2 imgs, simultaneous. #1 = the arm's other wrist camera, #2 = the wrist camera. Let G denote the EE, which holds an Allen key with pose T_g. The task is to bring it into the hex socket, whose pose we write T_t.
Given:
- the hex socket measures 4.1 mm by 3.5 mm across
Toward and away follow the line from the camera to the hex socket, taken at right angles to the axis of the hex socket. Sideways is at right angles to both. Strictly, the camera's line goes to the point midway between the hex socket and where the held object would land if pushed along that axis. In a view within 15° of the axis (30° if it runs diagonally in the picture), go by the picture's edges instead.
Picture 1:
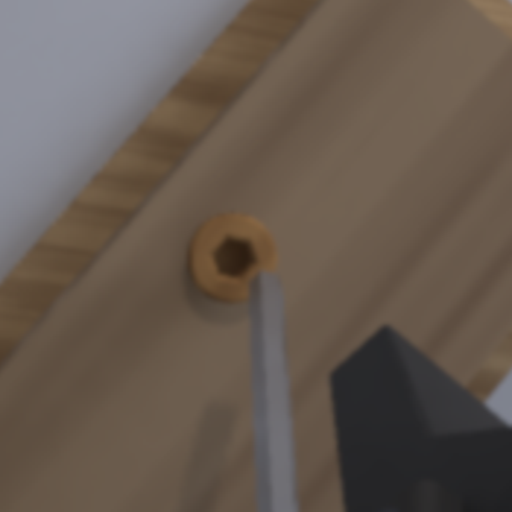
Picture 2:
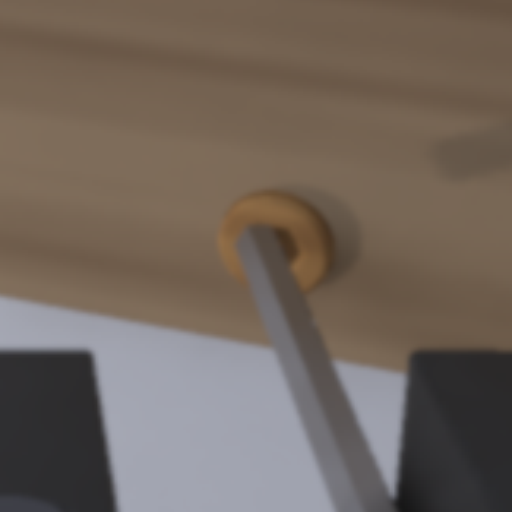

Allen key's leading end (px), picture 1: [265, 284]
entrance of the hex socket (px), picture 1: [233, 258]
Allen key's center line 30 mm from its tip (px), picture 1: [276, 482]
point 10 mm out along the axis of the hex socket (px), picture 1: [247, 264]
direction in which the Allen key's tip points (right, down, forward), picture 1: [-0.08, -0.40, 0.91]
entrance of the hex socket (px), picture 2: [272, 250]
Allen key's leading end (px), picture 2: [257, 243]
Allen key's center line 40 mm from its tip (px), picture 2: [360, 496]
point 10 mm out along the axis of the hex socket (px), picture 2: [230, 326]
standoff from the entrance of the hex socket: 4.3 mm
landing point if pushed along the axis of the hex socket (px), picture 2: [275, 212]
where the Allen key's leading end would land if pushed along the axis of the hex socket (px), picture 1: [258, 281]
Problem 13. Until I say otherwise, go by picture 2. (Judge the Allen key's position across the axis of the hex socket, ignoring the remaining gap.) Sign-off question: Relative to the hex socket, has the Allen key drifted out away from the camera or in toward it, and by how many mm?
In toward the camera, 2.9 mm
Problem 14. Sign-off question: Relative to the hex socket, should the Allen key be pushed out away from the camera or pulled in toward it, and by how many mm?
Out away from the camera, 2.9 mm
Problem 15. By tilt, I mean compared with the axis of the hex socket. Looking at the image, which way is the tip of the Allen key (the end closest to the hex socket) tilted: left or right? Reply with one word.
left
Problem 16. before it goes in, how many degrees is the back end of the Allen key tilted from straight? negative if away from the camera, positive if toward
+22°
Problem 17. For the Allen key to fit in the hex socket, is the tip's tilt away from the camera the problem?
Yes
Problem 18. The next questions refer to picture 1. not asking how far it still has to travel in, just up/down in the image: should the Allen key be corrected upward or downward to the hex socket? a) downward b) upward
b
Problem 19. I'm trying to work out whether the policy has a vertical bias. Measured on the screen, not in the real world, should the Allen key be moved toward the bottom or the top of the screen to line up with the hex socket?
Top
